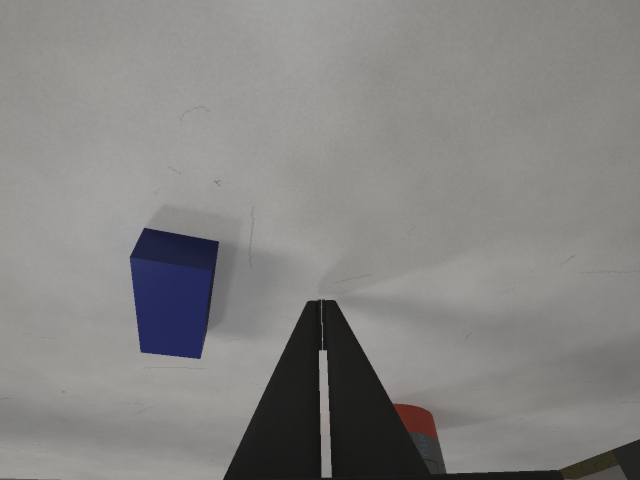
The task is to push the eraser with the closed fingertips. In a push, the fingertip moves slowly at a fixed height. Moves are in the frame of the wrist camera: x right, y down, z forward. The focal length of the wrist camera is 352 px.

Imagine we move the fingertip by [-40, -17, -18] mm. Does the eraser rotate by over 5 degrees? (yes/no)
yes
